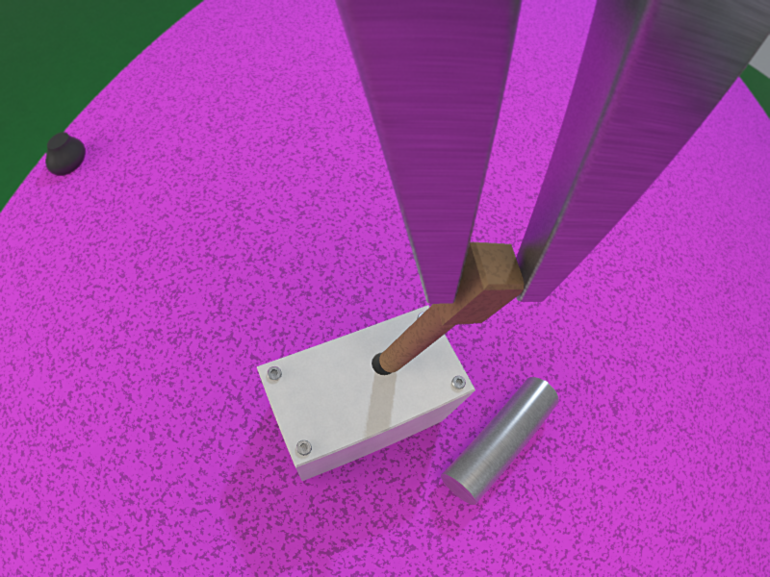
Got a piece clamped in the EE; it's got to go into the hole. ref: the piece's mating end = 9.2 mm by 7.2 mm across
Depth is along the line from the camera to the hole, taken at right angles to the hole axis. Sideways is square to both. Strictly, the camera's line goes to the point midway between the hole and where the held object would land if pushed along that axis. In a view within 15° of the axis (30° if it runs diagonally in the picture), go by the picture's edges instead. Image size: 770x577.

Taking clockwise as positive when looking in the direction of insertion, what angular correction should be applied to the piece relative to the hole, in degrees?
-14°

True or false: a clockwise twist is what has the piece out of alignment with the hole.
True

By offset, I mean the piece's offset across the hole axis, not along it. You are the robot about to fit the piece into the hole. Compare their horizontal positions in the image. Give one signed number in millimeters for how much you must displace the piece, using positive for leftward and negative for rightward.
+2 mm

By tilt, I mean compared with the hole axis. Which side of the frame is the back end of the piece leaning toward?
Right

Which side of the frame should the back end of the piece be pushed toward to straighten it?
Left

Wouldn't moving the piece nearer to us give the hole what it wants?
Yes

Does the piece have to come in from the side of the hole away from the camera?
Yes
